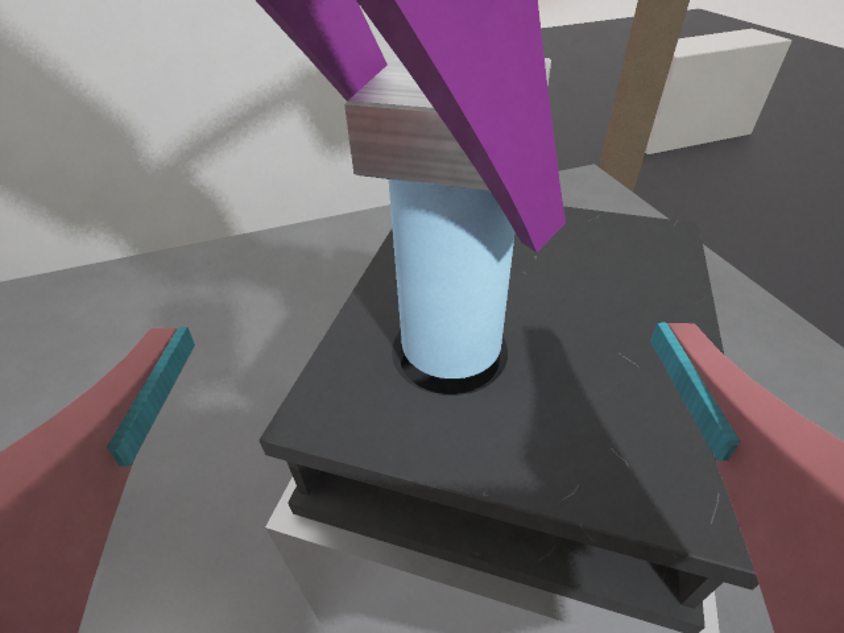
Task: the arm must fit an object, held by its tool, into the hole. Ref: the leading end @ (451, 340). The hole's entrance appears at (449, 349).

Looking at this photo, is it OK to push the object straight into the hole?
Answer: Yes. It's lined up and straight, so guide it straight in.
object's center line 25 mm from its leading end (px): (452, 267)
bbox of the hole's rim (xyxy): [399, 315, 500, 389]
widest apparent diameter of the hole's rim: 101 px
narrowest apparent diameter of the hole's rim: 74 px
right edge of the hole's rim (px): (500, 350)
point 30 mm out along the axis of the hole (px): (450, 262)
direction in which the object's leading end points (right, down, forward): [0.03, 0.73, 0.69]
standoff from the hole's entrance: 4 mm
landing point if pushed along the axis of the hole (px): (451, 349)
